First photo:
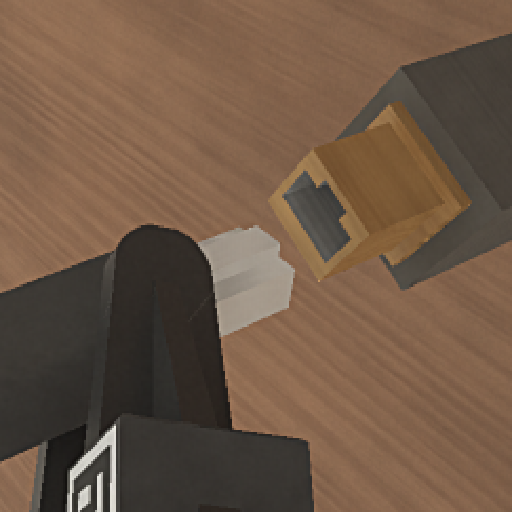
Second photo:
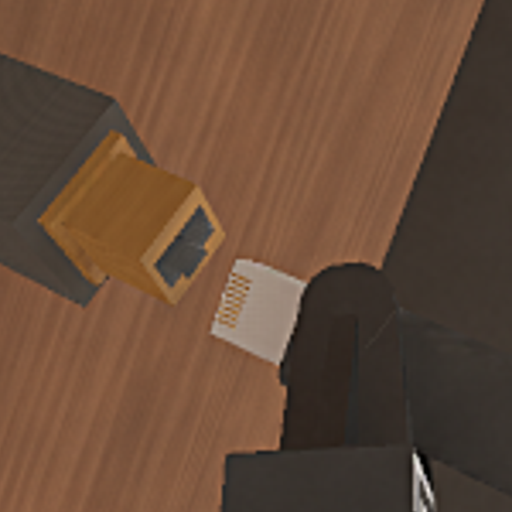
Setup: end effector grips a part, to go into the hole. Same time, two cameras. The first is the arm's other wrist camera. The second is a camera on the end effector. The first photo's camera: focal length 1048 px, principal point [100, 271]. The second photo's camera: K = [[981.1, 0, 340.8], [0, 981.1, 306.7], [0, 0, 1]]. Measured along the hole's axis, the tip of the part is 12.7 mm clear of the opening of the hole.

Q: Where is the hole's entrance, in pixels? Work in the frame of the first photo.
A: [315, 216]
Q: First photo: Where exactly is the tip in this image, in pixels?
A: [265, 265]
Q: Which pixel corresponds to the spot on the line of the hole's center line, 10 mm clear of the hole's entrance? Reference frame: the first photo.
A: [265, 236]
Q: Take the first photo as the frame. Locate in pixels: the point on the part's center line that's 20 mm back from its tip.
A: [148, 314]
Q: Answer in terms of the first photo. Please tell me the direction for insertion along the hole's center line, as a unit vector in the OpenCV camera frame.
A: [0.82, -0.30, 0.49]
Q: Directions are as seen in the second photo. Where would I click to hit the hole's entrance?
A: [185, 247]
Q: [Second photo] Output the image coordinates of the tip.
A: [234, 296]
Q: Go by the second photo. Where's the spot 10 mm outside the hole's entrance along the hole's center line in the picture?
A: [235, 270]
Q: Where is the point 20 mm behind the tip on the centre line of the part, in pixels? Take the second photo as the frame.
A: [344, 346]
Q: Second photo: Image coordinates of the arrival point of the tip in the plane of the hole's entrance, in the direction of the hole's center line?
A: [170, 266]
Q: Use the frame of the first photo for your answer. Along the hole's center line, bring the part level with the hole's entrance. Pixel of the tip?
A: [329, 239]
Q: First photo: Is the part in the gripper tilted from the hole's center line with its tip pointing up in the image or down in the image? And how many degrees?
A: 0.5° up
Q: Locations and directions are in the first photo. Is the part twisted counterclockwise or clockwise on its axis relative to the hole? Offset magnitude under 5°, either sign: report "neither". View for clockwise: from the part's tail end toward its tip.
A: counterclockwise
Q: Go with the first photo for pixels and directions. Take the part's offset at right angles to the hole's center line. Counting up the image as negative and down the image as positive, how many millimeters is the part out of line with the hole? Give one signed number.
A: +3.9 mm
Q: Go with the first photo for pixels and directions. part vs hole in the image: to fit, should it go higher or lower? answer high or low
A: high
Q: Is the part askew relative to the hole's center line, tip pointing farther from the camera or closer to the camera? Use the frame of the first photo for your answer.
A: closer
